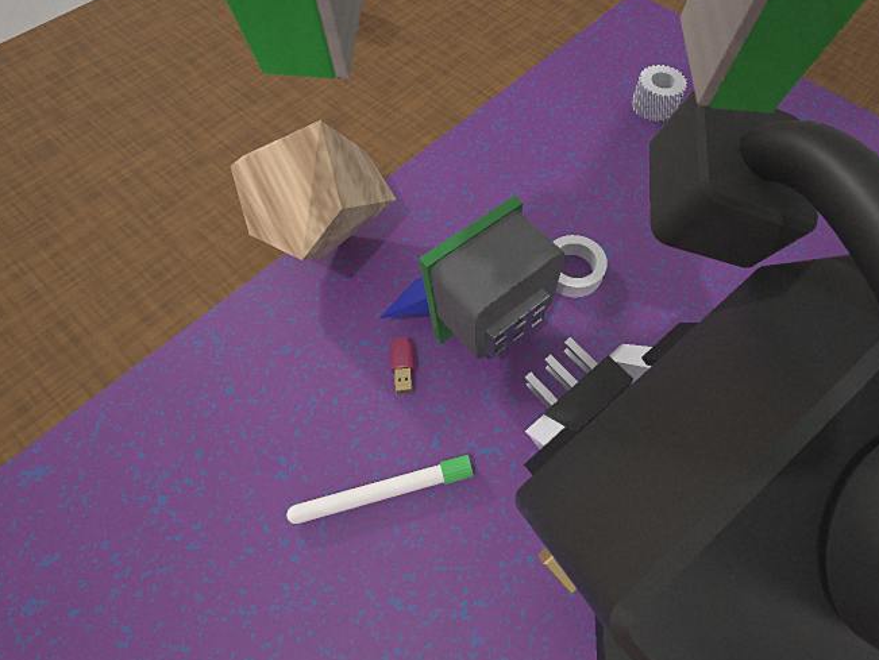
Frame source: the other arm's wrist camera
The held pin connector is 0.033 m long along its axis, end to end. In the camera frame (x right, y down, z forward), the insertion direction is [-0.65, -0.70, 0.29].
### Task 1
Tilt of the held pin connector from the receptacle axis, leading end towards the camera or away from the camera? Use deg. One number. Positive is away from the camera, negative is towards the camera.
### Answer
0.9
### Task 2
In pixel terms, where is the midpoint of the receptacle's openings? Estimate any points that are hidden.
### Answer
[520, 328]
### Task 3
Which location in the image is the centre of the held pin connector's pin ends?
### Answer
[547, 362]
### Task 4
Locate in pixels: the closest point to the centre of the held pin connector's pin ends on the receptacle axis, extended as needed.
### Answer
[549, 358]
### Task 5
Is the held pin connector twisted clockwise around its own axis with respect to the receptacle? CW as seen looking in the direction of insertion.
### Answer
no
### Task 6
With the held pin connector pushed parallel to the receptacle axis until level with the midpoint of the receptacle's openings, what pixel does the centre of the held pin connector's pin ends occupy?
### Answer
[518, 332]
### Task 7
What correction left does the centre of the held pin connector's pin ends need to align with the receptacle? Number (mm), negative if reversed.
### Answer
-2.0
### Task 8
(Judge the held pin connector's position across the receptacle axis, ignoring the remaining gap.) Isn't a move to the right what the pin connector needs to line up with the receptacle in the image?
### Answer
Yes
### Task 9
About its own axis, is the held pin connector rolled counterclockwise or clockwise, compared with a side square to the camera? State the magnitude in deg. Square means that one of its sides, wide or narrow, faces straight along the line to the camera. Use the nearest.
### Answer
clockwise, 12.3°
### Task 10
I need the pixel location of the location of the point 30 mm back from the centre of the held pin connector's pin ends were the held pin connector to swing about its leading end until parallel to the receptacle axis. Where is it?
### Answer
[594, 409]
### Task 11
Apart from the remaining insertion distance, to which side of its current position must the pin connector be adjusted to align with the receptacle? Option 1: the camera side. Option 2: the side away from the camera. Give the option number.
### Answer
1
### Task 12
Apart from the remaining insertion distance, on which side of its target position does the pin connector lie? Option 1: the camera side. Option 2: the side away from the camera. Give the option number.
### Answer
2
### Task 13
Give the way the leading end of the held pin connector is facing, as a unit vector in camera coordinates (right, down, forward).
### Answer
[-0.65, -0.69, 0.31]
